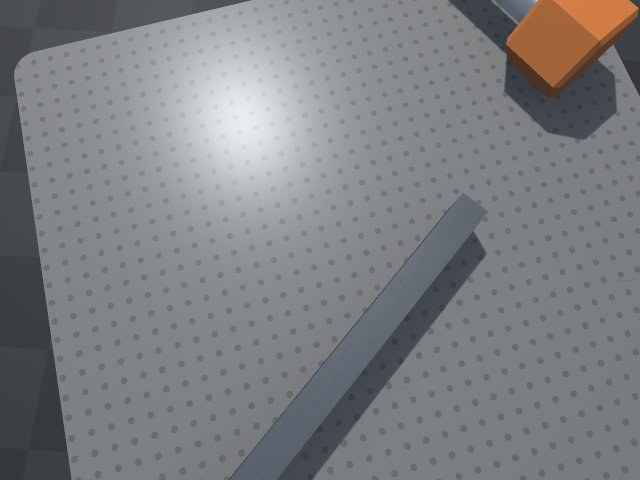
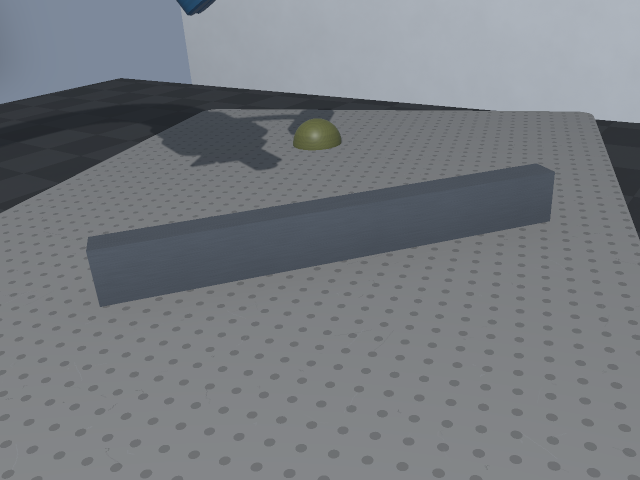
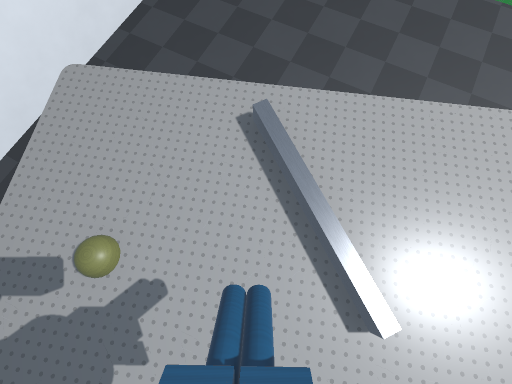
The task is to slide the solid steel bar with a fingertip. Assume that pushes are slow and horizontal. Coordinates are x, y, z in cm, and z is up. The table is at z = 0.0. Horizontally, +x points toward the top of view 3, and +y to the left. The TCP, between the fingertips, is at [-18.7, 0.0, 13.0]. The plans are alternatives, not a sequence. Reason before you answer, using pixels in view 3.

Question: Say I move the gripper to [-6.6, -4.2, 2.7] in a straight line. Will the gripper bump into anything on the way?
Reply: Path of the gripper's tip: [246, 298] to [293, 166]
Height above the table: 13.0 cm to 2.7 cm
After 15.1 cm, a finger hits the solid steel bar at [297, 180].
Answer: Yes.

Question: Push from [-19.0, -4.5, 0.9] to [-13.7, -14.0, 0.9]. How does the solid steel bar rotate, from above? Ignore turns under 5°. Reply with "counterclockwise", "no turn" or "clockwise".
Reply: Center of mass: [313, 205]
Path: [299, 292] to [390, 237]
Looking along the push, its line passes 6.6 cm right of the center of mass.
Pushing on the right turns it counterclockwise.
Answer: counterclockwise

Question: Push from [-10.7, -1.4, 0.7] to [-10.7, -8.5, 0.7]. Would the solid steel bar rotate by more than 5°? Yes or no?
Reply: Center of mass: [313, 205]
Path: [267, 209] to [333, 208]
Looking along the push, its line passes 0.2 cm right of the center of mass.
That leaves almost no lever to turn it.
Answer: No

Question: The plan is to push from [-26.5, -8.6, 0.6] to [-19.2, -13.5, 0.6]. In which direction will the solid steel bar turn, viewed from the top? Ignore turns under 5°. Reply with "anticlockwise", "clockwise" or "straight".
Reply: Center of mass: [313, 205]
Path: [350, 382] to [392, 294]
Looking along the push, its line passes 10.8 cm right of the center of mass.
Pushing on the right turns it counterclockwise.
Answer: anticlockwise

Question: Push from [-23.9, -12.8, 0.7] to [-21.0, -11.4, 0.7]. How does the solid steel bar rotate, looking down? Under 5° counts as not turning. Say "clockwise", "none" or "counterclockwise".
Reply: Center of mass: [313, 205]
Path: [394, 349] to [374, 315]
The line of the push goes through the center of mass.
That leaves almost no lever to turn it.
Answer: none
